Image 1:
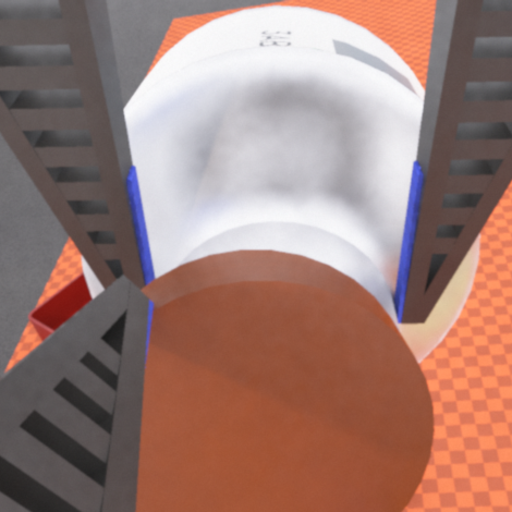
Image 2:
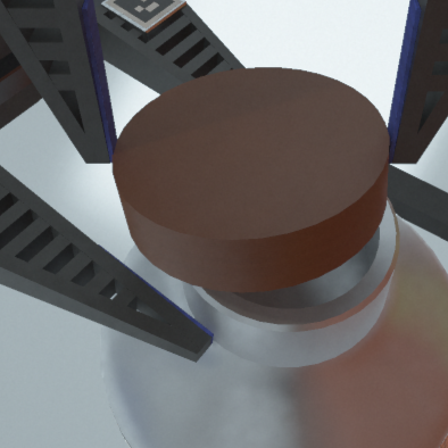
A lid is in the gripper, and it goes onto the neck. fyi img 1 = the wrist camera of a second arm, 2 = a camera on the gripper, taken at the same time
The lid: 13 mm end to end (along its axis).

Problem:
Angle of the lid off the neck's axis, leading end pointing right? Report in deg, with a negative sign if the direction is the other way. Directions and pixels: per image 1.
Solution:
-6
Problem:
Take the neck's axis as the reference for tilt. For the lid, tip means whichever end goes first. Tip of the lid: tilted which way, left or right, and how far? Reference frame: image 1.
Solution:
6° to the left
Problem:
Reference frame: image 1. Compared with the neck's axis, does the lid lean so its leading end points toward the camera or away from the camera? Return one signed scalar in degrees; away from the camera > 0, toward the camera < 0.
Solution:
11
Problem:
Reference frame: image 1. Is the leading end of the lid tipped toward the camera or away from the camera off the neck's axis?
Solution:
Away
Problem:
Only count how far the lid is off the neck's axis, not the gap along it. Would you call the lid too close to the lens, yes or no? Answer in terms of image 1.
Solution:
Yes
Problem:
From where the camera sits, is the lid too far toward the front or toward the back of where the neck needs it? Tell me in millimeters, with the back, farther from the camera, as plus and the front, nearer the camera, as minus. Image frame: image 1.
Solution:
-5 mm
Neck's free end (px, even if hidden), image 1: (275, 382)
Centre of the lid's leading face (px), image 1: (252, 400)
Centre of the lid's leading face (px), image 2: (255, 191)
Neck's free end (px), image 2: (287, 224)
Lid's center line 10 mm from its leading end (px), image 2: (250, 150)
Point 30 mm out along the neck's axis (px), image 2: (291, 124)
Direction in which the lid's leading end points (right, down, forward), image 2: [0.09, 0.78, 0.62]
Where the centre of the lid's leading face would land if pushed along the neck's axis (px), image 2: (255, 222)
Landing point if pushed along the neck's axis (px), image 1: (255, 358)
